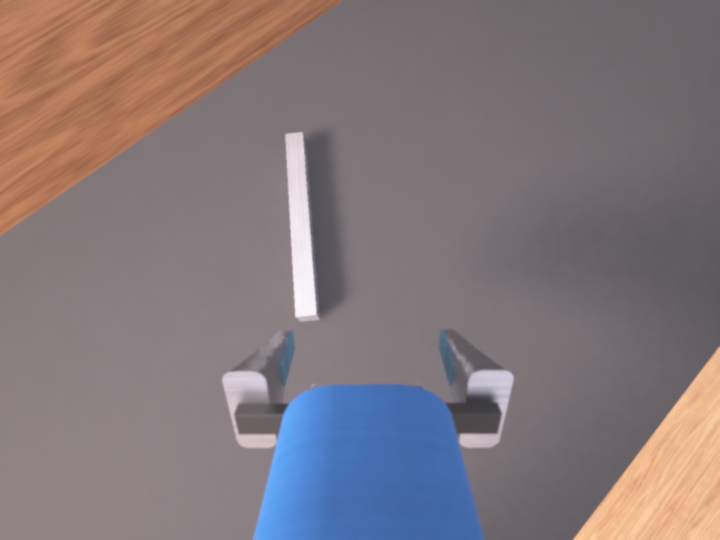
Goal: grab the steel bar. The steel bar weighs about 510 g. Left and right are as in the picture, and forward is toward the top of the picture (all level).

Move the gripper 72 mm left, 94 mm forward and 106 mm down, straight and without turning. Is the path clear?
Yes
